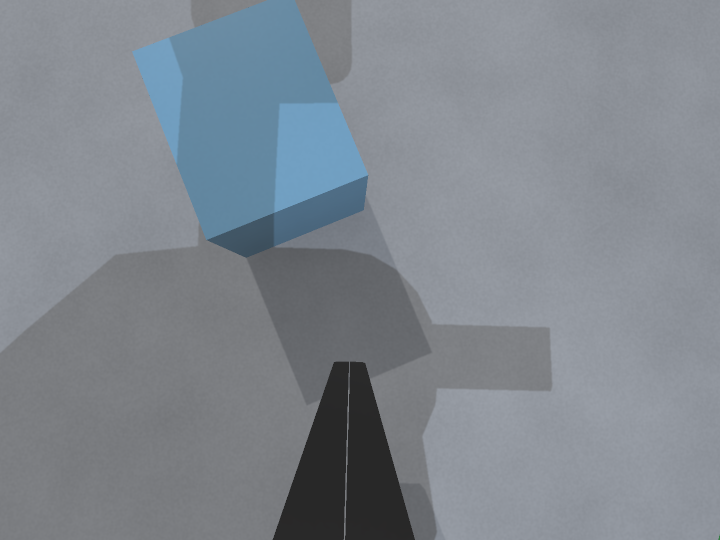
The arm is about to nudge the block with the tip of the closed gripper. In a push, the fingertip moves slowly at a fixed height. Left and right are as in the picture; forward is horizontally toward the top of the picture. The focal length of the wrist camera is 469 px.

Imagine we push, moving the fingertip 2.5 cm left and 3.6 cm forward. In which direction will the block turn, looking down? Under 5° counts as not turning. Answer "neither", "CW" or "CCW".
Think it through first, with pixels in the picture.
The push goes from (349, 370) to (215, 173).
In the picture, it goes mostly up.
The center of mass is at (265, 143). Projected to the push's height, it's at (255, 124).
The push's line passes left of the center of mass.
Pushing up, left of the center of mass, turns it clockwise.
Answer: CW
